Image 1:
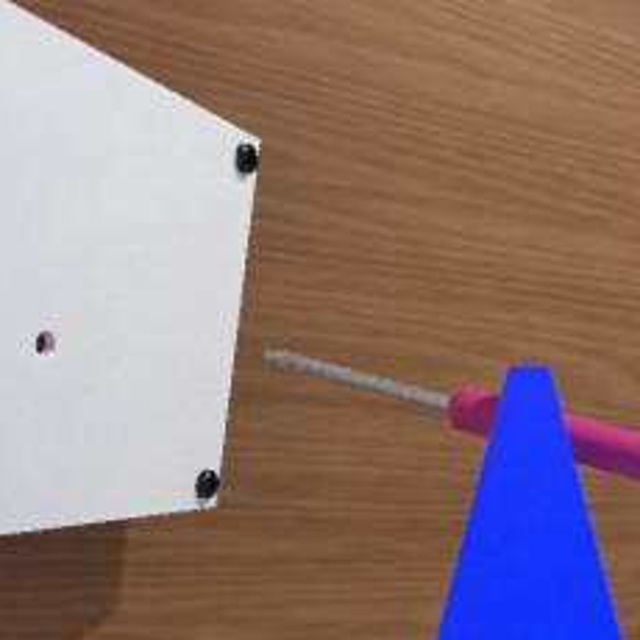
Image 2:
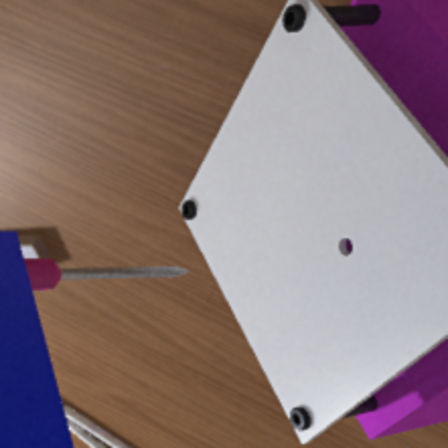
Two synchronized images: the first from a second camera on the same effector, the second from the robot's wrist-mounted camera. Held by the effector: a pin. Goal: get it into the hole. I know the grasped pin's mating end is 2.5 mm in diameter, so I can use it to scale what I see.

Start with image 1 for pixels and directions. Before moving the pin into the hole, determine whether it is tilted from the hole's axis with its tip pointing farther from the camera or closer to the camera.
Closer

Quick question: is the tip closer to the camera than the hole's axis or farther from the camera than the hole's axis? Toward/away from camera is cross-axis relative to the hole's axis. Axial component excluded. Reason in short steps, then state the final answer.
Image 1: tip at x=262, y=353, hole at x=45, y=344
Image 2: tip at x=188, y=271, hole at x=345, y=246
Let g be the gap along the axis, d the offset away from image 1's camera, and s the offset downward in image 1
s ≈ -3.4 mm
In image 1 it looks 30.5 mm out along the axis: 0.74 g + 0.67 d + 0.01 s = 30.5
In image 2 it looks 0.0 mm across the axis (down is positive): -0.86 d - 0.51 s = 0.0
Solving: g = 39.4 mm, d = 2.0 mm
Answer: Farther

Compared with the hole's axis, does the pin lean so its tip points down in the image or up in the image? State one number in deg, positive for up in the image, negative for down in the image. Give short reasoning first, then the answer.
Tip at x=262, y=353
50 mm back along its center line: x=562, y=436
If it were straight, that would be at x=567, y=394
The difference has a component of 41.8 px down in the image
At about 6.82 px/mm, that's 41.8 / 6.82 = 6.1 mm
Its tail end leans asin(6.1 / 50) = 7° that way, so its tip points up in the image
Answer: 7

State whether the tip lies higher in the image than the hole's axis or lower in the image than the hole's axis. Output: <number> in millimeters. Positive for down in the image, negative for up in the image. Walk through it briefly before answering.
Tip at x=262, y=353, hole at x=45, y=344
Gap along the axis ≈ 39.4 mm
Pushed straight in, it lands at x=56, y=325
Its miss has a component of 20.2 px up in the image
Scale that way ≈ 5.95 px/mm
Offset = 20.2 / 5.95 = 3.4 mm
Answer: -3.4

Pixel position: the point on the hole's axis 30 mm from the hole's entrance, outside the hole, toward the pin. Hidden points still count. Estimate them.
x=201, y=366

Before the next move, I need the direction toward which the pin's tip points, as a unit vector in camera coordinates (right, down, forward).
[-0.94, -0.26, 0.19]

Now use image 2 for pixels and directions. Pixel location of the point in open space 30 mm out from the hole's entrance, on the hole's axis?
x=234, y=263

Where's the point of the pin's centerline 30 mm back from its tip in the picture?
x=67, y=273

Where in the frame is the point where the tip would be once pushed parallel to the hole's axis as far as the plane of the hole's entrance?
x=333, y=248

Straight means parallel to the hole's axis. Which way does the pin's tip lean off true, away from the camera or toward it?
Away

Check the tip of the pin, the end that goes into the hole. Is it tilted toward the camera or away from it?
Away from it
